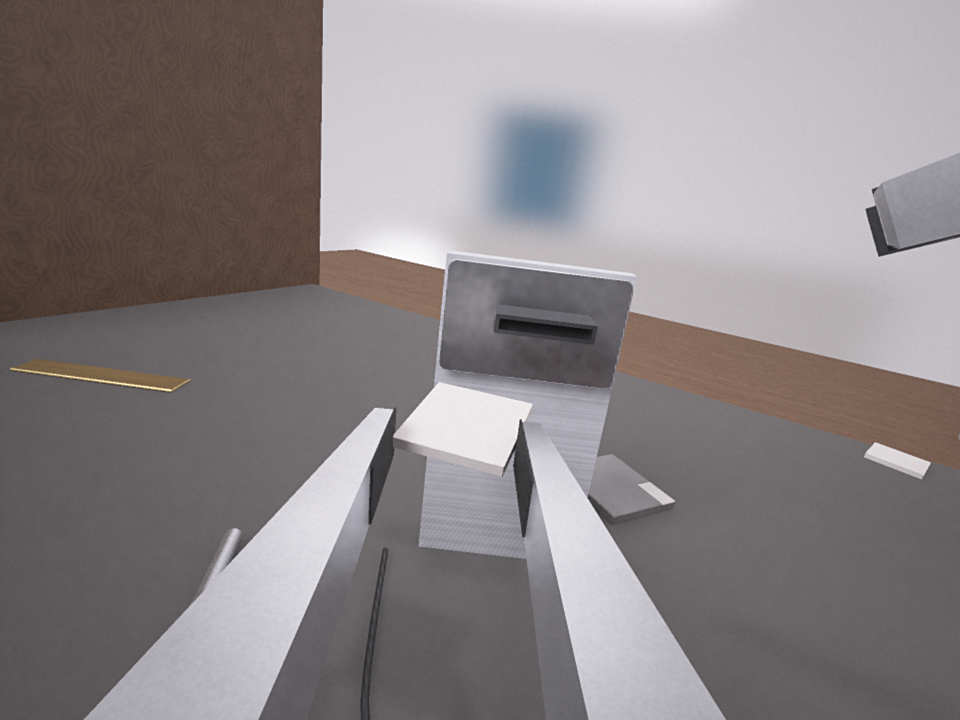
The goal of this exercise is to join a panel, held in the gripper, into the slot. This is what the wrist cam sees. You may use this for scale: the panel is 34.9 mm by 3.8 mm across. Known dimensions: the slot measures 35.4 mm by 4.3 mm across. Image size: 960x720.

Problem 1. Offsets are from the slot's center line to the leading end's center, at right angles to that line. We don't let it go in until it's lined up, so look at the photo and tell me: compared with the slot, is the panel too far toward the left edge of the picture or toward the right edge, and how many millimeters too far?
Toward the left edge, 25.2 mm
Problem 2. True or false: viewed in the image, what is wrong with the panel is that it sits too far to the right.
False
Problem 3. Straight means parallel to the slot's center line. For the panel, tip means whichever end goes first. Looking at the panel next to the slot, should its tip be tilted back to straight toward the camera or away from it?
Its tip should be tilted back away from the camera.
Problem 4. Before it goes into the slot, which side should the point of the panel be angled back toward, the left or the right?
It should be angled back toward the left.
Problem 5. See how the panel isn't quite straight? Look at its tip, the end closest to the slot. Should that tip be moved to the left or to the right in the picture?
Left
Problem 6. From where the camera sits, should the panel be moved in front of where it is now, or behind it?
in front
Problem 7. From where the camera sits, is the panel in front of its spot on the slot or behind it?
behind
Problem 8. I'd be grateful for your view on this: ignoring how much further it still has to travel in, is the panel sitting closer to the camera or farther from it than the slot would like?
farther
